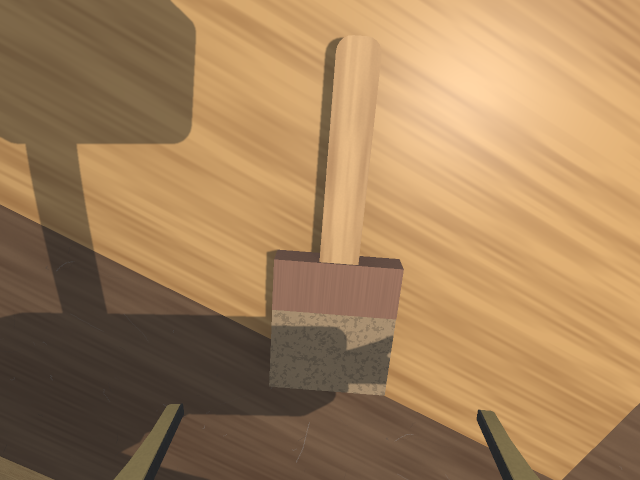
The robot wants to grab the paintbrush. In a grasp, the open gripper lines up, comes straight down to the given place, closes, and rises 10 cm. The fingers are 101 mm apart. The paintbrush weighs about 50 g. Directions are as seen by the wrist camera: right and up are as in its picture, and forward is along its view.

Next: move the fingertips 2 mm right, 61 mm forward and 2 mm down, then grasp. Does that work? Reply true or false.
false

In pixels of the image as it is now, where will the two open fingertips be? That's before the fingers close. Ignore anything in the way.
[228, 363] and [436, 366]
